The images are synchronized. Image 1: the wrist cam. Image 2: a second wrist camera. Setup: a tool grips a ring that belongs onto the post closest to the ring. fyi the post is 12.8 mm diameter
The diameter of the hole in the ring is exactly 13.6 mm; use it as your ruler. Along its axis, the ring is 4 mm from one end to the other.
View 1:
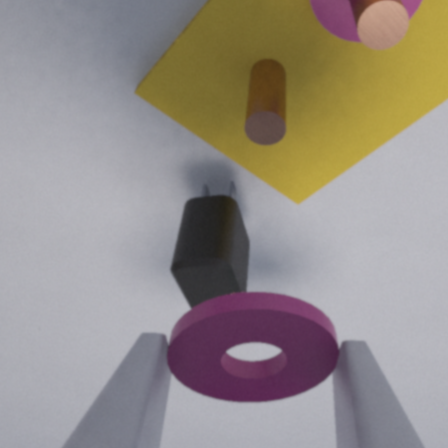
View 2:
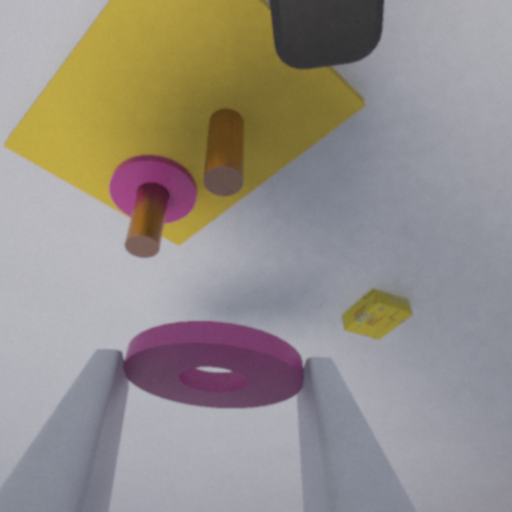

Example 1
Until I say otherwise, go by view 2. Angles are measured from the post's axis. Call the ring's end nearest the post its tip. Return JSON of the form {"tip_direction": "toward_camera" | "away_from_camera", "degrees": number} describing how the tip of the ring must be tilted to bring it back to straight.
{"tip_direction": "away_from_camera", "degrees": 6}
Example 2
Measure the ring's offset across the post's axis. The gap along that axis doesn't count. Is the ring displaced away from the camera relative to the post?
No
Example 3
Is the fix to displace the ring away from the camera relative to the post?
Yes
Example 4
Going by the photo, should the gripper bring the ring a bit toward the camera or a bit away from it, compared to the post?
A bit away from the camera, 9.2 mm.
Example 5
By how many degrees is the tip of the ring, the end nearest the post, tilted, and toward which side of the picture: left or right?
3° to the right
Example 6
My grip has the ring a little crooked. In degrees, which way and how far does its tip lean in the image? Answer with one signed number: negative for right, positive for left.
-3°
